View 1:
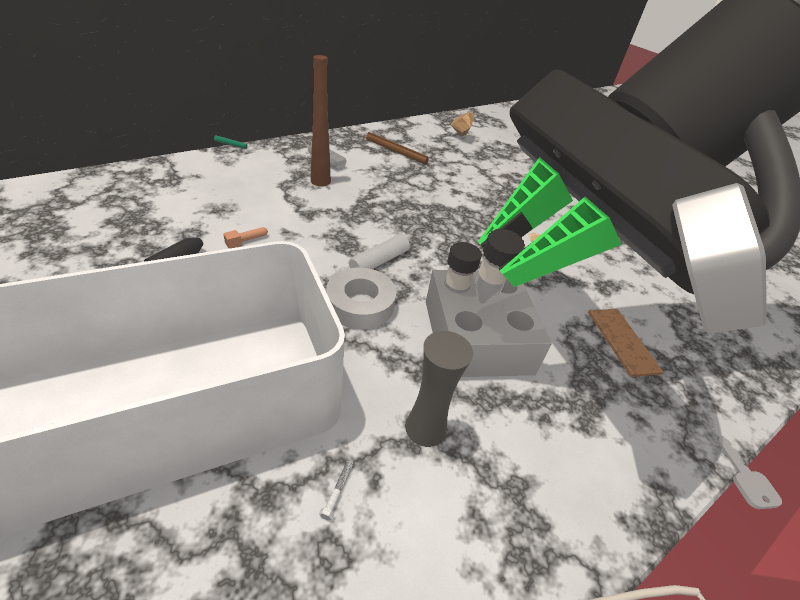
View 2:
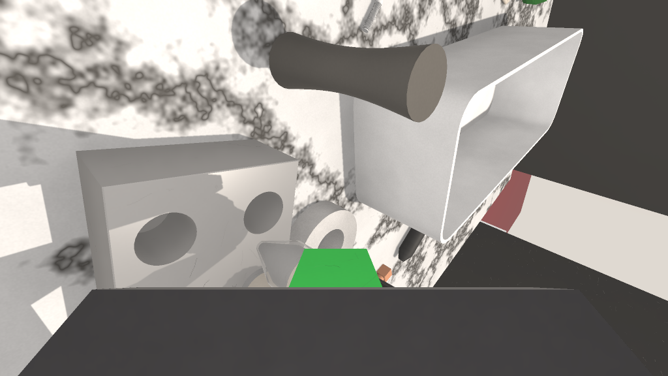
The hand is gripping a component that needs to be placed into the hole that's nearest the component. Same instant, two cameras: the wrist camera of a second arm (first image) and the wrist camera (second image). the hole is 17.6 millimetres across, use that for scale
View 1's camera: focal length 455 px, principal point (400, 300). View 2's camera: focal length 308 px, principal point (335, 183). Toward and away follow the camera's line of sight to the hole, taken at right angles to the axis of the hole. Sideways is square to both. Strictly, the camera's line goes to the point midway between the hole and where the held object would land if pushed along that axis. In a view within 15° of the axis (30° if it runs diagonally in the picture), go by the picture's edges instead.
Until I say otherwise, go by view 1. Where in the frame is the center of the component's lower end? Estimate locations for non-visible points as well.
(481, 302)
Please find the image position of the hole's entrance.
(468, 321)
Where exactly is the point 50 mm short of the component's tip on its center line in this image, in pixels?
(505, 242)
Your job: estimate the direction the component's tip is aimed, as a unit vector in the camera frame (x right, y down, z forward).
[-0.13, 0.66, 0.74]
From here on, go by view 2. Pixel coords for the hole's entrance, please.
(264, 213)
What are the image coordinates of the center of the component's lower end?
(261, 246)
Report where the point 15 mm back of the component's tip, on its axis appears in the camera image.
(288, 264)
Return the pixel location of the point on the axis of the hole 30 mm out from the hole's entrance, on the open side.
(317, 250)
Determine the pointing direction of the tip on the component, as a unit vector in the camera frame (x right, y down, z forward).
[-0.72, -0.26, 0.64]
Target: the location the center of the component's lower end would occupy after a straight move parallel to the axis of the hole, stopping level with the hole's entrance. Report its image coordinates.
(245, 233)
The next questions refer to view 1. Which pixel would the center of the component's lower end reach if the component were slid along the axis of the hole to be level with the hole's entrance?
(477, 313)
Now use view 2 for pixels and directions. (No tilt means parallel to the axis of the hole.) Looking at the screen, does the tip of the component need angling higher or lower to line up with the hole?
Higher
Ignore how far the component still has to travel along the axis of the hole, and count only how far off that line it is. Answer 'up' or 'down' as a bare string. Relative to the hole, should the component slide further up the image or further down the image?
up
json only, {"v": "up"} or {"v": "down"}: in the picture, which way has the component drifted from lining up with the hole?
{"v": "down"}
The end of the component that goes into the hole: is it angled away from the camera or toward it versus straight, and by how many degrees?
Away from the camera, 4°
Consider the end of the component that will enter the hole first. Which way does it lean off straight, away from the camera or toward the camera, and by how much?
Away from the camera, 4°
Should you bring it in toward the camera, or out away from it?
Out away from it
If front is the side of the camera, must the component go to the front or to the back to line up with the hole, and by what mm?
To the back, 1 mm.
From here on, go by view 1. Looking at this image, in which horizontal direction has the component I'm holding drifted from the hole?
To the right.
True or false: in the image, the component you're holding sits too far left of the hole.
False
